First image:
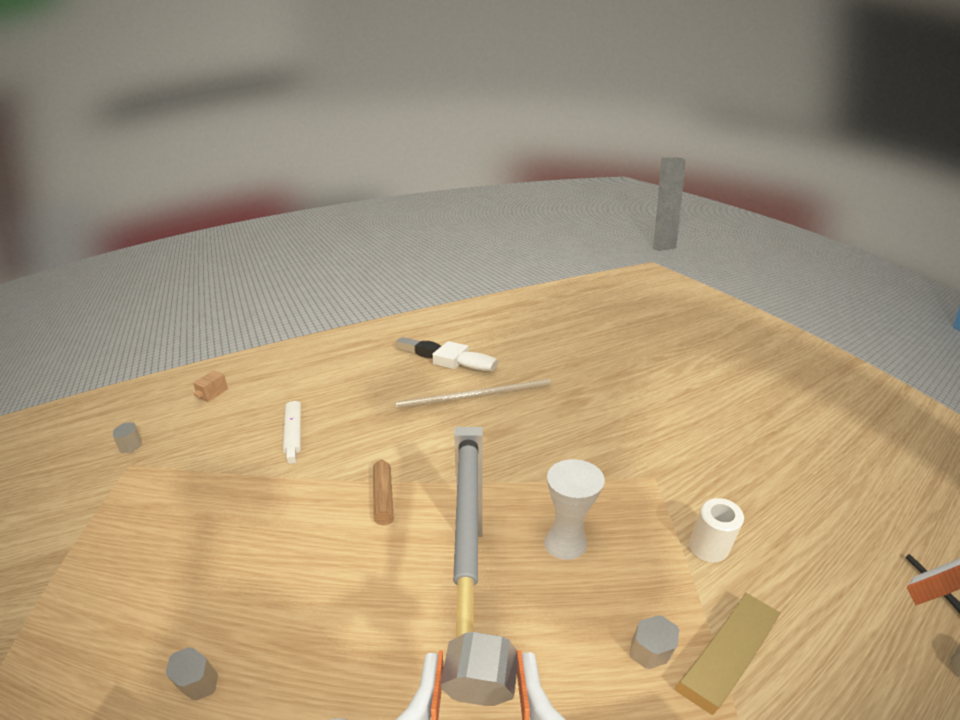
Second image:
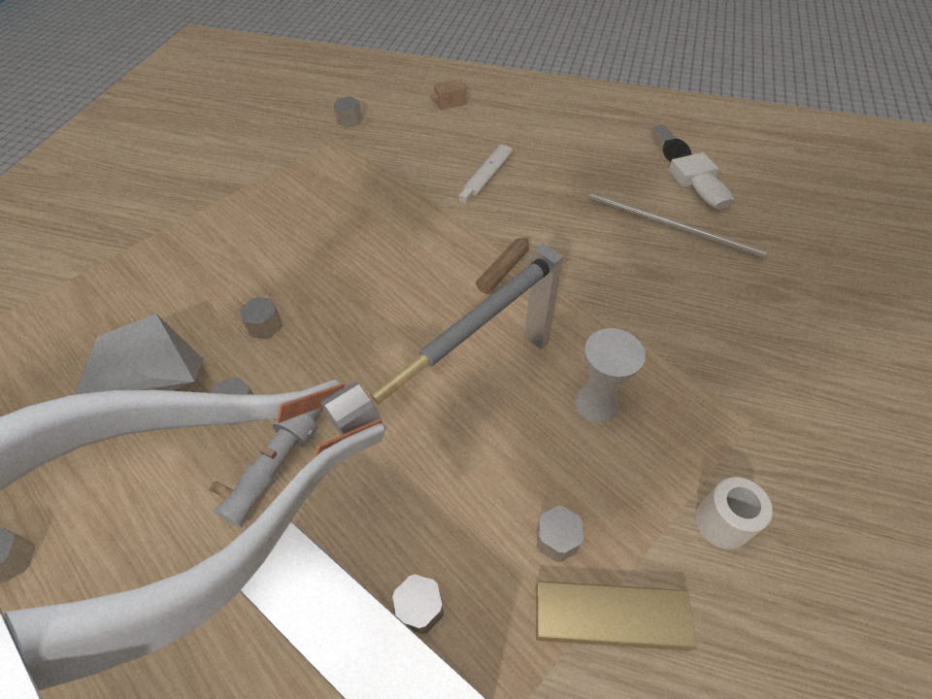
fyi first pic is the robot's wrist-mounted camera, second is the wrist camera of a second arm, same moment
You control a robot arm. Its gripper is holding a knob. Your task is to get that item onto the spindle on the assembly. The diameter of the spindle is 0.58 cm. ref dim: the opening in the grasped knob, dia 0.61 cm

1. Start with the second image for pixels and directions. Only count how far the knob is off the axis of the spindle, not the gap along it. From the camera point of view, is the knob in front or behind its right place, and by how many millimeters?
In front, 13.5 mm
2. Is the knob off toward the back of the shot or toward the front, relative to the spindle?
Toward the front
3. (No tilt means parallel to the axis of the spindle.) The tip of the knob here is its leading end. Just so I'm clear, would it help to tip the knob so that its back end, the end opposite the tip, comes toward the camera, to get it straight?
Yes
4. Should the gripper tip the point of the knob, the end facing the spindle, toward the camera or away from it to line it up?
Away from it
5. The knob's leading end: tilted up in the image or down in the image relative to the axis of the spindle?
down
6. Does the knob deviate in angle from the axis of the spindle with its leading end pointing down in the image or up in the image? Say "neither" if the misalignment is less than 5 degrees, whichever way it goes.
down
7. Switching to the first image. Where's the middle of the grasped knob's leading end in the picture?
[483, 648]
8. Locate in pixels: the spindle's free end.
[464, 650]
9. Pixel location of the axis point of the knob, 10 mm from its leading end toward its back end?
[479, 677]
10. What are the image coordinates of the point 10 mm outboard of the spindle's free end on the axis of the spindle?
[463, 677]
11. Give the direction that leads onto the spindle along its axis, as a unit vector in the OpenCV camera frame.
[0.00, -0.48, 0.88]
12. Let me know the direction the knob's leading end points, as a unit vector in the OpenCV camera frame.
[0.13, -0.49, 0.86]
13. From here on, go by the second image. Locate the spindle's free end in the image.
[374, 399]
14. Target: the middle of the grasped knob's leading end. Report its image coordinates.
[368, 402]
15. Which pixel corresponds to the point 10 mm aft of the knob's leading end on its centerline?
[346, 415]
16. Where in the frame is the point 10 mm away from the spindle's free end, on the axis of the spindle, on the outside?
[355, 414]
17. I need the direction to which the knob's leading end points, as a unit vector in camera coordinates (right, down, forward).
[0.80, -0.51, 0.33]
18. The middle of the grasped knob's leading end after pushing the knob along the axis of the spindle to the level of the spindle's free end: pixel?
[379, 393]
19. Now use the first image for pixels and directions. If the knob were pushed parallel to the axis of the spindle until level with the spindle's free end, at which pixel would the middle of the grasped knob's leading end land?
[483, 632]
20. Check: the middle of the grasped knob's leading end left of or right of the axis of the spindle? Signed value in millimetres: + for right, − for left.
5.9
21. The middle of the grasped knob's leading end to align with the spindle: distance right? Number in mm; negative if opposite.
-5.9
